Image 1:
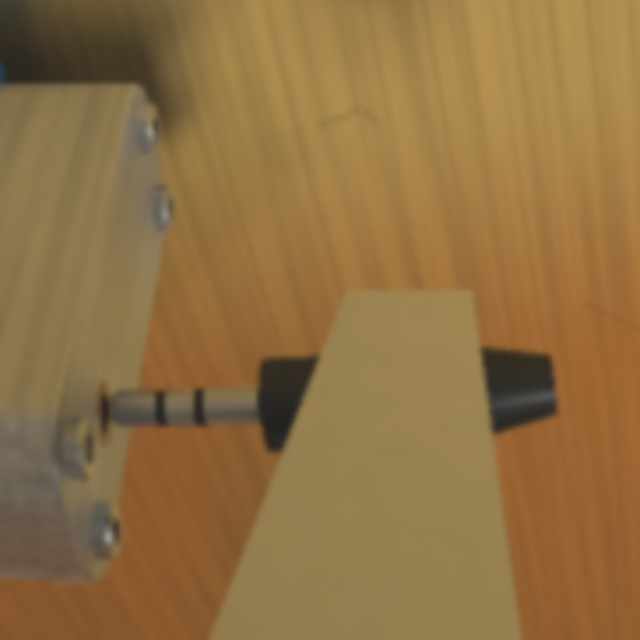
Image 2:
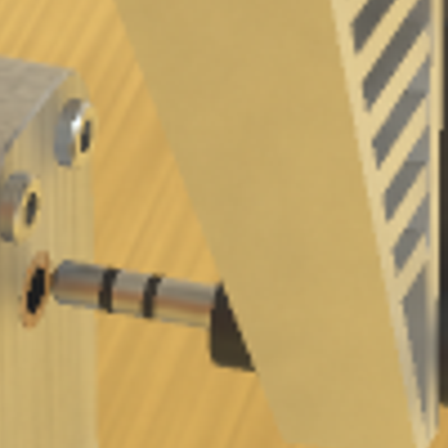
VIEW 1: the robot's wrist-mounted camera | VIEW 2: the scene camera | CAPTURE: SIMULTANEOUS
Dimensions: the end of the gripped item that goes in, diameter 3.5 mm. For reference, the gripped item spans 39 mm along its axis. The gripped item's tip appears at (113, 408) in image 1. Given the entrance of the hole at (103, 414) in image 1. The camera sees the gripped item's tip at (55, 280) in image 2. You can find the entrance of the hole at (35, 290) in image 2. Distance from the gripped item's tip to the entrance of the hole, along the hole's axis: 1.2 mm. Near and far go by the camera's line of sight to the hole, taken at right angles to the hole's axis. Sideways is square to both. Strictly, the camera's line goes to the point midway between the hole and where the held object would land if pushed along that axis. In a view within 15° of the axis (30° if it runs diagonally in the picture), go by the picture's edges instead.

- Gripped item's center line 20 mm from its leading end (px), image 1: (333, 402)
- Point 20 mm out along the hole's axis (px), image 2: (277, 337)
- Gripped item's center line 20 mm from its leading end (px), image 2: (300, 323)
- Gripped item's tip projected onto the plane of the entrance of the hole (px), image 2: (41, 277)
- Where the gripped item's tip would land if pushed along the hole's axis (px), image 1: (100, 408)

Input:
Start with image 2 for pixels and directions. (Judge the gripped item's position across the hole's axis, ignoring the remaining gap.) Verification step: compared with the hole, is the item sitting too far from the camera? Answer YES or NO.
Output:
YES

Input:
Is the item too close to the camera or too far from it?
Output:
Too far

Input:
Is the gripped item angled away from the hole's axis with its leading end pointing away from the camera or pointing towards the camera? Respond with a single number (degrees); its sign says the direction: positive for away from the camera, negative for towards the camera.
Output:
-2

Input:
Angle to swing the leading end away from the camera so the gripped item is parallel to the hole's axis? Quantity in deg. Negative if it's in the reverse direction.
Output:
+2

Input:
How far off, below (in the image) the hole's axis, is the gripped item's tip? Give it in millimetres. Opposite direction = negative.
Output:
-1.1
